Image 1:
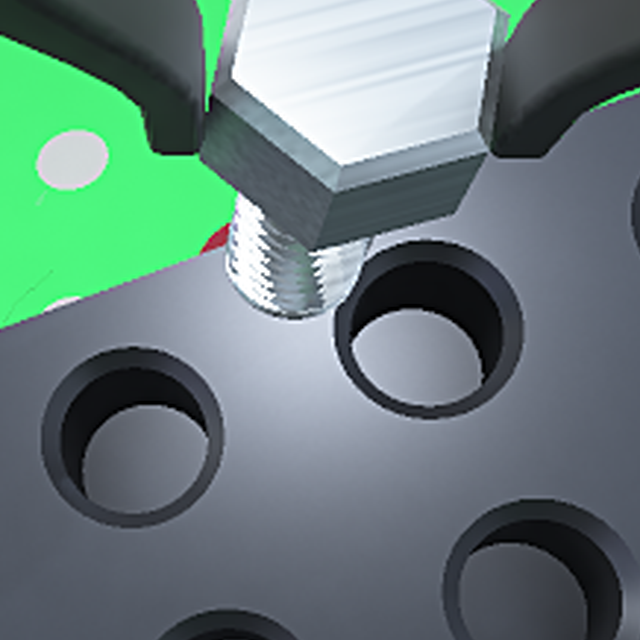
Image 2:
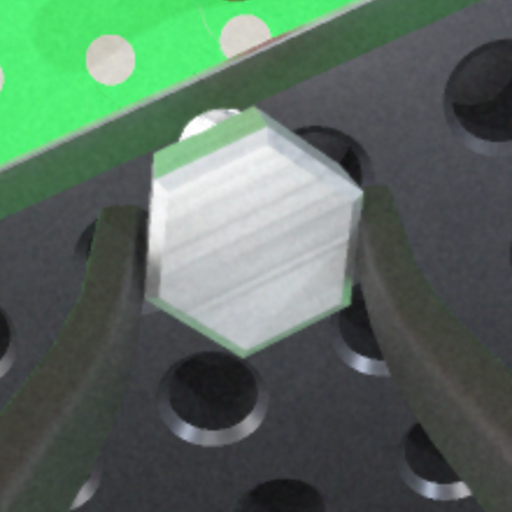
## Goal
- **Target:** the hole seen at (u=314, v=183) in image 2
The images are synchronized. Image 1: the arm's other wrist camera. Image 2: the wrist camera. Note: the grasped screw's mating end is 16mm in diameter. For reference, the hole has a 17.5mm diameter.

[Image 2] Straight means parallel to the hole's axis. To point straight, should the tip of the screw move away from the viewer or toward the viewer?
toward

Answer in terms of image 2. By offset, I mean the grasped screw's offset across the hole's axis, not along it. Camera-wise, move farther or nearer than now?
Farther

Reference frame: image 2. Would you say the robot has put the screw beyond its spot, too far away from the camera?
No

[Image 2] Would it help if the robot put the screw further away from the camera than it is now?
Yes

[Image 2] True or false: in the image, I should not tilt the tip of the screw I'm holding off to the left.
True

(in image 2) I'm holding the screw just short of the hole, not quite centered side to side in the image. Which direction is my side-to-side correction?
Rightward.

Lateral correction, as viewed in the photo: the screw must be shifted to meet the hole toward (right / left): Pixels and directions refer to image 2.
Right
